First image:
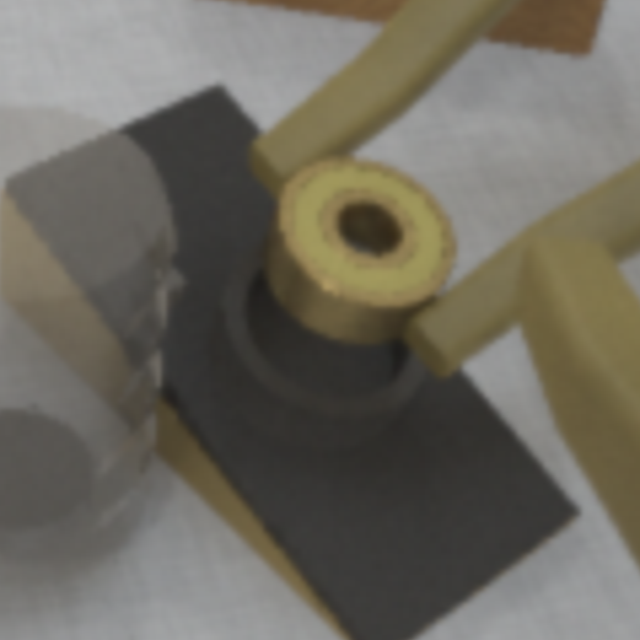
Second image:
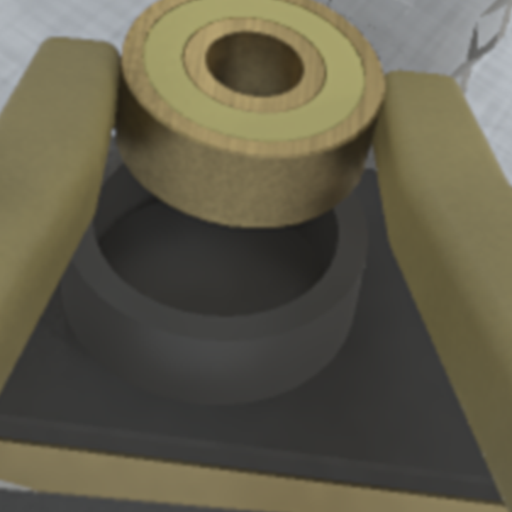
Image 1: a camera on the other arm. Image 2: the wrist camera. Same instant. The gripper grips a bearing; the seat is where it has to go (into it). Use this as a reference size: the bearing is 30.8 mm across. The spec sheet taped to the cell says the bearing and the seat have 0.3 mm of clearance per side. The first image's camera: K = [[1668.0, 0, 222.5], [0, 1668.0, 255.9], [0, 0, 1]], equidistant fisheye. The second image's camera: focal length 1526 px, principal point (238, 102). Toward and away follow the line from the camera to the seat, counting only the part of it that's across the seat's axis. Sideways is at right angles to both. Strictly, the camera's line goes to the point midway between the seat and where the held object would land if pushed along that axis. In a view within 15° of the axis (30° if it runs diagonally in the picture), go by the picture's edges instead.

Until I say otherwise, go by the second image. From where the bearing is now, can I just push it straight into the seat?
Not yet. Swing the bearing's rear end 3° left, pivoting on its leading end. Shift the bearing 1.7 mm left. Then push it straight in.
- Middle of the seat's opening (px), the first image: (330, 320)
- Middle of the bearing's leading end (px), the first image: (349, 267)
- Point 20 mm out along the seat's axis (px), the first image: (366, 258)
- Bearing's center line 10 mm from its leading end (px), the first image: (367, 232)
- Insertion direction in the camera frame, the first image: [-0.25, 0.55, 0.79]
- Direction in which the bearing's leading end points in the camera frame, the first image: [-0.23, 0.59, 0.78]
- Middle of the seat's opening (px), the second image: (216, 221)
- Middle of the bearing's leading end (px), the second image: (241, 133)
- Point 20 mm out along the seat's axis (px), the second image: (230, 103)
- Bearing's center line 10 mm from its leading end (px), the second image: (253, 70)
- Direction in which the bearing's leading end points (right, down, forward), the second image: [-0.14, 0.74, 0.66]
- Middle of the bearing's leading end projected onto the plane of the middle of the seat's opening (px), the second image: (229, 220)
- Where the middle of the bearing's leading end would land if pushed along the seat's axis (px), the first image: (322, 314)
